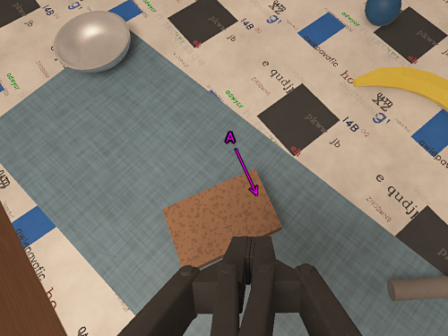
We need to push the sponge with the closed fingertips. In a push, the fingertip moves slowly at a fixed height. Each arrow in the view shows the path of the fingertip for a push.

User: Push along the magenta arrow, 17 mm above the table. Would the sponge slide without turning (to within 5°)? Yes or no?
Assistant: No
